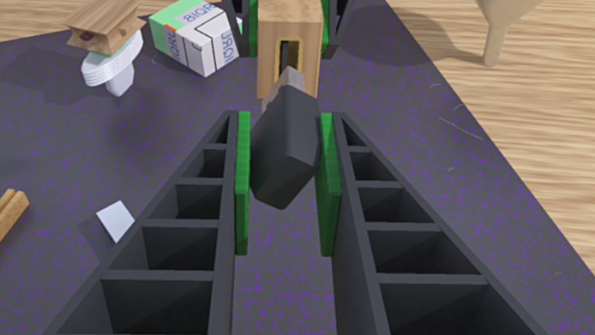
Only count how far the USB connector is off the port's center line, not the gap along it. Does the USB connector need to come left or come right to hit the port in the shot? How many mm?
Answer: Right, 1.8 mm
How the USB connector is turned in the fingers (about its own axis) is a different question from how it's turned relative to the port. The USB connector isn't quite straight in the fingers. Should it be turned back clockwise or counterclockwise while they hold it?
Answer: It should be turned back counterclockwise, 29 degrees.
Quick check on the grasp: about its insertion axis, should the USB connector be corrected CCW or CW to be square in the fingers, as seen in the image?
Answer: CCW
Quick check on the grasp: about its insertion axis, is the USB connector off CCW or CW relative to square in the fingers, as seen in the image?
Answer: CW
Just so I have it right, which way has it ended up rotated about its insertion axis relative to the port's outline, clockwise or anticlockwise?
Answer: Clockwise
